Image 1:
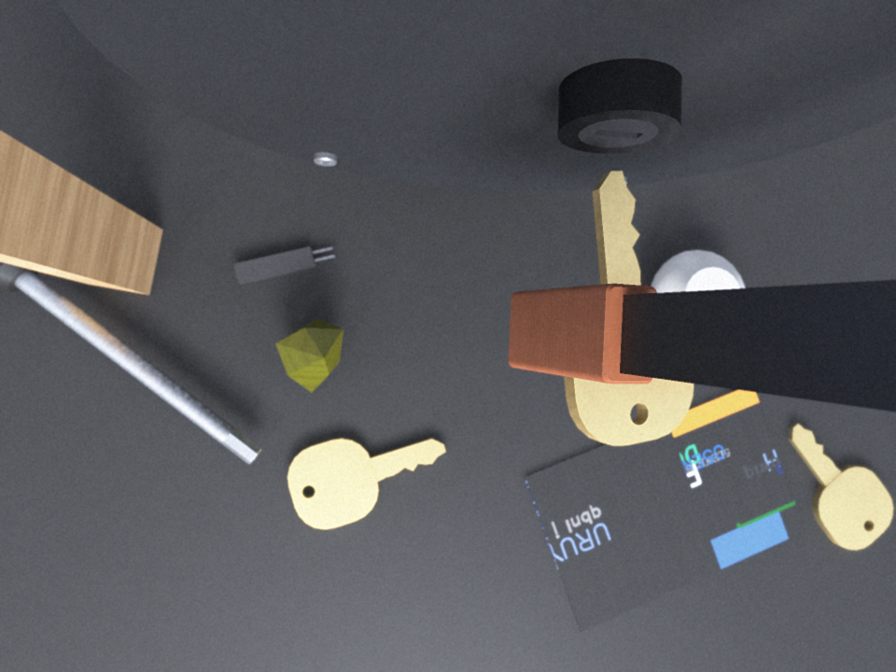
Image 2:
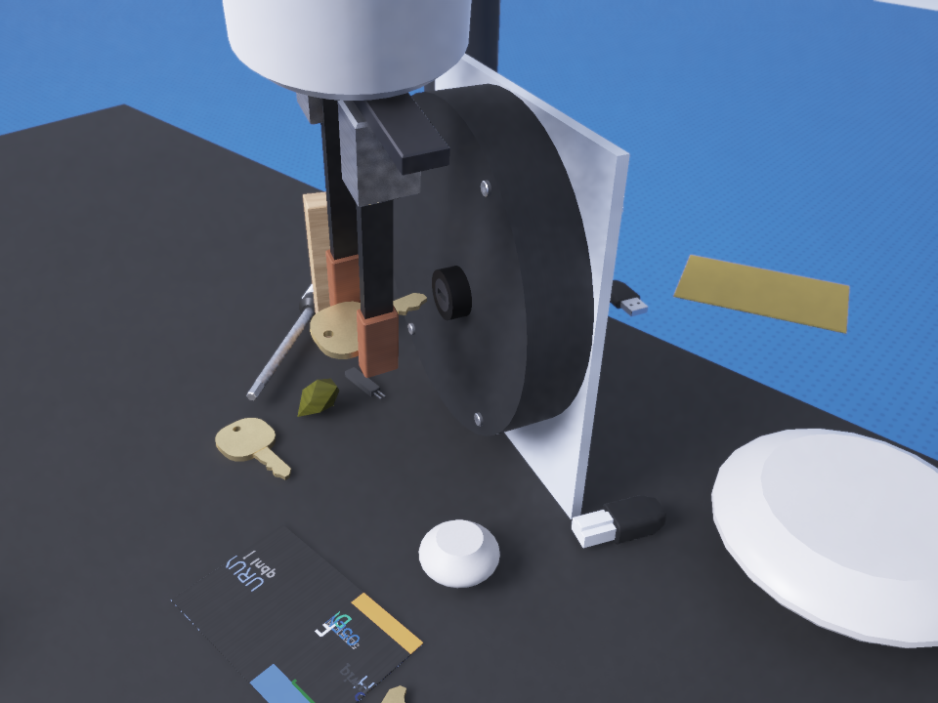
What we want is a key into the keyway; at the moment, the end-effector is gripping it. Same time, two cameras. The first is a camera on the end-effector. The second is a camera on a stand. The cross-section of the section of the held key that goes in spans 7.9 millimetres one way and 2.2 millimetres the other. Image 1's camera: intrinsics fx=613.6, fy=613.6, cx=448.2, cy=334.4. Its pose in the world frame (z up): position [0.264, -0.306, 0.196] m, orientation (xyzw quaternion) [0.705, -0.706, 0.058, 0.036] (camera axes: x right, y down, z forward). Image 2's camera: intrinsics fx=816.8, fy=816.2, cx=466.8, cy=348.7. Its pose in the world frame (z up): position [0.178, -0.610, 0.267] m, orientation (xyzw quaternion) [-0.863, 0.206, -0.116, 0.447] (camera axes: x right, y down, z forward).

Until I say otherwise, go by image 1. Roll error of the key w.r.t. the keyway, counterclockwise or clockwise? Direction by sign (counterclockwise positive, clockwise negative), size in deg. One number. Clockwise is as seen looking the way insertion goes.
-13
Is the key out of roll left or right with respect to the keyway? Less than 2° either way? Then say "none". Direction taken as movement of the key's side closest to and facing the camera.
right
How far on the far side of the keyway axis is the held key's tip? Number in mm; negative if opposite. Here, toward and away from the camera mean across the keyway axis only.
0
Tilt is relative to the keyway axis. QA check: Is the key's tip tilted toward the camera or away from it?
The tip is tilted 7° toward the camera.
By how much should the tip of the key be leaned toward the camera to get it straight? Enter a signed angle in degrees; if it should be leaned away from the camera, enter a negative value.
-7°
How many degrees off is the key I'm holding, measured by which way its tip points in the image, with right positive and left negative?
-6°
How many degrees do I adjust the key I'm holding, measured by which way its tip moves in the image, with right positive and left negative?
6°
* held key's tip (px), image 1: [613, 172]
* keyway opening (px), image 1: [617, 134]
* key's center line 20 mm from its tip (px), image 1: [622, 283]
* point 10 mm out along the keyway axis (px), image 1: [616, 188]
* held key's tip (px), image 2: [425, 297]
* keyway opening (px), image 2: [441, 295]
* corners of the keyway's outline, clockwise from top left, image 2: [437, 287], [446, 297], [446, 303], [437, 293]
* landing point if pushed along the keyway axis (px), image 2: [441, 294]
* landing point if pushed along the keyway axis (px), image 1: [614, 133]
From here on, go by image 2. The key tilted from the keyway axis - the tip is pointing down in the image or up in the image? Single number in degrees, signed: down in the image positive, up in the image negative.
-8
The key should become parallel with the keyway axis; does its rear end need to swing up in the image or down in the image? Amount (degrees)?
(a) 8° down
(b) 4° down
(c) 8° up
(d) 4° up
c
